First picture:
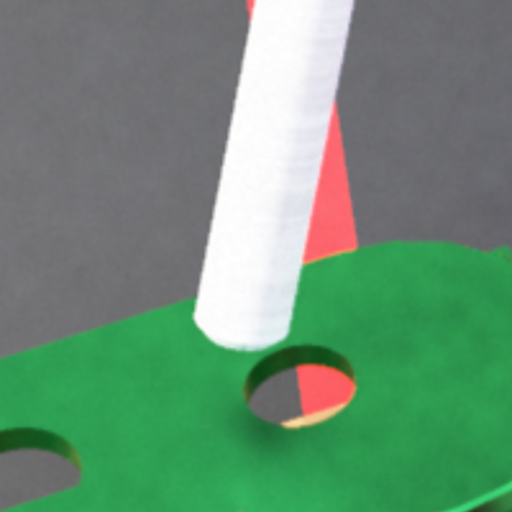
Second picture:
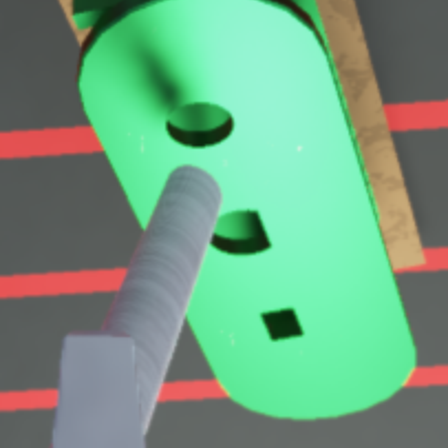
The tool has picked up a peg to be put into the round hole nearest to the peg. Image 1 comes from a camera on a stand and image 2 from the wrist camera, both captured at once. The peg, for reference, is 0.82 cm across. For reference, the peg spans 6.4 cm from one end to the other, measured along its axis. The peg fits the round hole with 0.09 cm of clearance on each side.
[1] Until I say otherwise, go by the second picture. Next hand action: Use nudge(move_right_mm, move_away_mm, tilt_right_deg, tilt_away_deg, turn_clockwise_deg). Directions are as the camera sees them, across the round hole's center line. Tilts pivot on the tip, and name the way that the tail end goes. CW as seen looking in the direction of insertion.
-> nudge(1.4, -4.5, 19, 20, 0)
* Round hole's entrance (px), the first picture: (299, 385)
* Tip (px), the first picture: (239, 335)
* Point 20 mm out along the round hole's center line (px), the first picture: (273, 226)
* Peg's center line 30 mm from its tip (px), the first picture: (300, 26)
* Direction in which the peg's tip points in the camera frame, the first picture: [-0.22, 0.93, 0.29]
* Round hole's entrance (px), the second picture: (200, 125)
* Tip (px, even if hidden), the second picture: (196, 185)
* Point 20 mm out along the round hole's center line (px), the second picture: (215, 268)
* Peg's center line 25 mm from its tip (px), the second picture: (140, 331)
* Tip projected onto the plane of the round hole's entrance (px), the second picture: (192, 147)
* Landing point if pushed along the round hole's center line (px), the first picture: (247, 382)
